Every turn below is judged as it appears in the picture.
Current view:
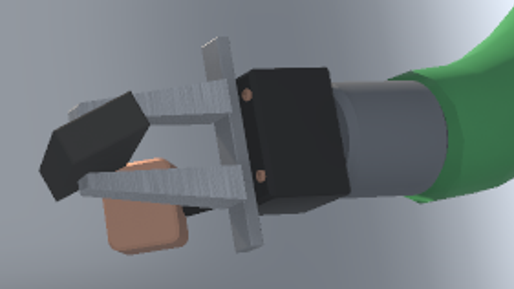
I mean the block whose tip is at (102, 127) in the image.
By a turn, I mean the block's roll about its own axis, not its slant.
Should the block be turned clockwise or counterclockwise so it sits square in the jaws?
clockwise
